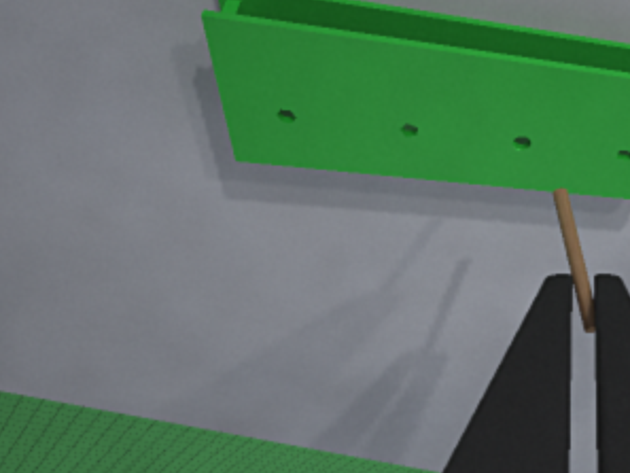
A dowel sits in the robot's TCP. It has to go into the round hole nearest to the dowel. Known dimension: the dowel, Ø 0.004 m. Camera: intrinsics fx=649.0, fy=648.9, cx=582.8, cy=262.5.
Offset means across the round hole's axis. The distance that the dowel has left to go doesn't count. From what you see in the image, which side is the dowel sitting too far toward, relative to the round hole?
The right
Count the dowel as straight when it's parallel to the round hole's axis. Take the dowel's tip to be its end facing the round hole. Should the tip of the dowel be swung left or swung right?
It should be swung right.
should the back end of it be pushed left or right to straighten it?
left
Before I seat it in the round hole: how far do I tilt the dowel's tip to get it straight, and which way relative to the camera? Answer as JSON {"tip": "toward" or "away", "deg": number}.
{"tip": "away", "deg": 11}
